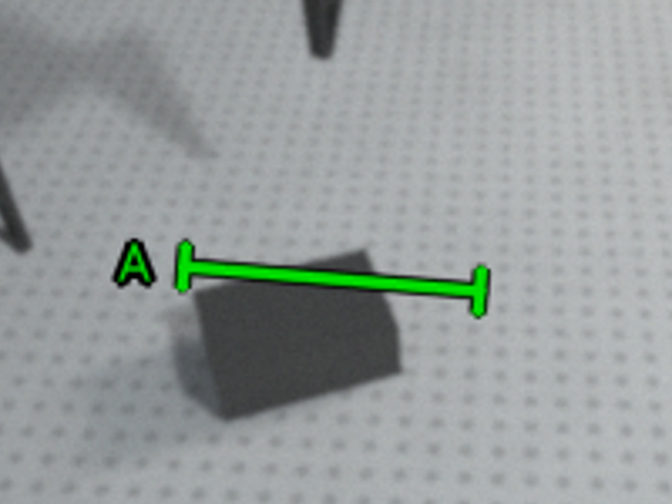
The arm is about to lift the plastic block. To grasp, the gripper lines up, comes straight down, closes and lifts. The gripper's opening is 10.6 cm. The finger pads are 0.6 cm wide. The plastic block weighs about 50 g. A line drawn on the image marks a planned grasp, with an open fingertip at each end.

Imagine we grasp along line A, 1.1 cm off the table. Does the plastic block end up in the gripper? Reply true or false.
false
